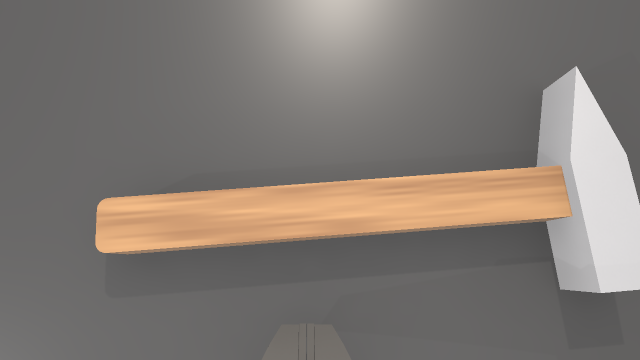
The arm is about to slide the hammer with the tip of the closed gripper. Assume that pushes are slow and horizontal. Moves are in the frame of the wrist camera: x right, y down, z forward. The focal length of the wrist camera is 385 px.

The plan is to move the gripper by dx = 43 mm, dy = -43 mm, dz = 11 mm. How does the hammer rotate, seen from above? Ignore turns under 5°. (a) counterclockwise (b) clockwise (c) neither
b

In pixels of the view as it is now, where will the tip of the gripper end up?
[426, 201]
